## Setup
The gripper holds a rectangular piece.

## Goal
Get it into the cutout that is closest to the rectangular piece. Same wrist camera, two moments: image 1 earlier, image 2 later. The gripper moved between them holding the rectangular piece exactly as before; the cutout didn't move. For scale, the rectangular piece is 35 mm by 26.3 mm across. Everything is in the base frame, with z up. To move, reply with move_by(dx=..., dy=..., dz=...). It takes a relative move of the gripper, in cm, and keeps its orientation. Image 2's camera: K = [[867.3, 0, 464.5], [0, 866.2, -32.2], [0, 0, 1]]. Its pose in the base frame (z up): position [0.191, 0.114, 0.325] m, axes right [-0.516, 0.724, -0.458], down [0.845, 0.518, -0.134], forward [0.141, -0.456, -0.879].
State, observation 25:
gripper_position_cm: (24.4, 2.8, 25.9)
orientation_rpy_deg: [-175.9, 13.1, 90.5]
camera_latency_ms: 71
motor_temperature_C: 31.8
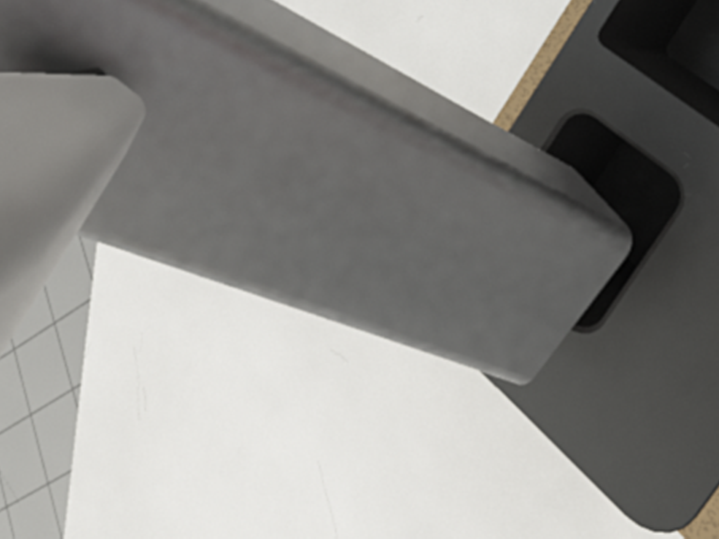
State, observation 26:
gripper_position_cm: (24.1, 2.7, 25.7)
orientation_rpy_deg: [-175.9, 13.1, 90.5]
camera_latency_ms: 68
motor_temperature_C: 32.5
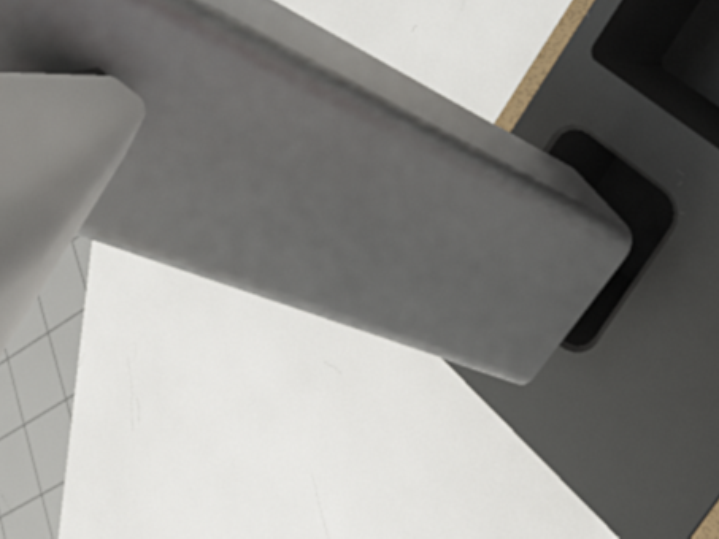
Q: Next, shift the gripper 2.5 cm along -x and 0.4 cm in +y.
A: move_by(dx=-2.5, dy=0.4, dz=0.0)
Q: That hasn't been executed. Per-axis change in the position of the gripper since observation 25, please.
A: (-0.3, -0.1, -0.2)
